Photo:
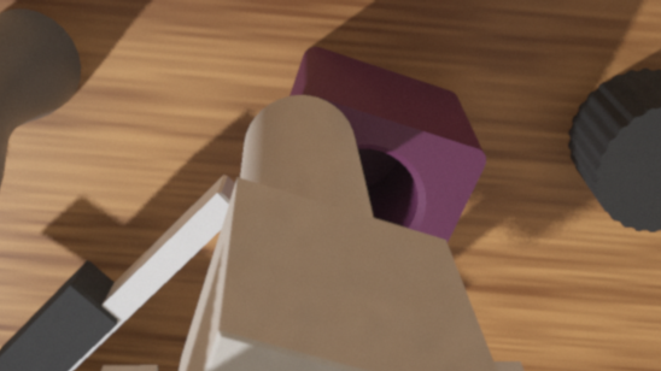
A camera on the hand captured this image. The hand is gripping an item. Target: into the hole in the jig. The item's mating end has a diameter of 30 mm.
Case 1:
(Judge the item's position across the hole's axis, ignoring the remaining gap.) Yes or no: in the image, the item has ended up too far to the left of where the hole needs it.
Yes
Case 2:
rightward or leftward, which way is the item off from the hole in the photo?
leftward
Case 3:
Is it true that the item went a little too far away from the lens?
No
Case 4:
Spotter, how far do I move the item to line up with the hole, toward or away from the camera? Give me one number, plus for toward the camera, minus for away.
-18.0 mm
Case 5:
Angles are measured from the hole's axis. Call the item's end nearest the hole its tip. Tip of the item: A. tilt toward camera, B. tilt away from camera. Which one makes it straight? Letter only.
A
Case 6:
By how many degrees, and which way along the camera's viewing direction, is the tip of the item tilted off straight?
3° away from the camera
